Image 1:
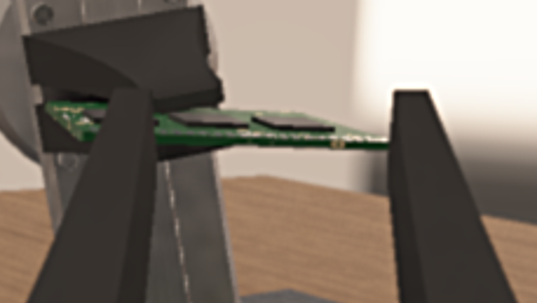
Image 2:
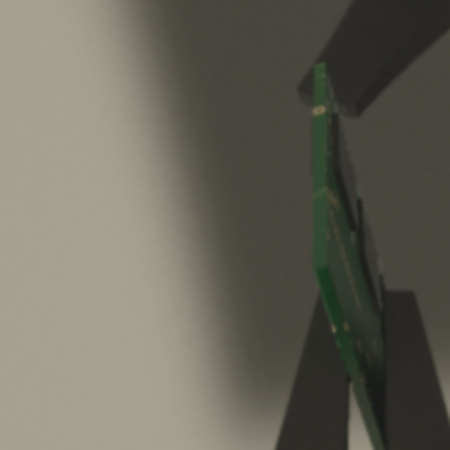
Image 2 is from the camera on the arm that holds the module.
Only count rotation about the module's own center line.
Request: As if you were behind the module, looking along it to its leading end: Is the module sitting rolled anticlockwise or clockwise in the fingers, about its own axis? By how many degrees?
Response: anticlockwise, 13.1°
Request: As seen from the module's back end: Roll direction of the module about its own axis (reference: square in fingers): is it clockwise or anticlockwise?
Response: anticlockwise
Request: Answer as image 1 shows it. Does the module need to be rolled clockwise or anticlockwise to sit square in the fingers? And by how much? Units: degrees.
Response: anticlockwise, 13.1°
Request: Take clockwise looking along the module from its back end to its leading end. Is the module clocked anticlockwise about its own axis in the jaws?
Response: yes
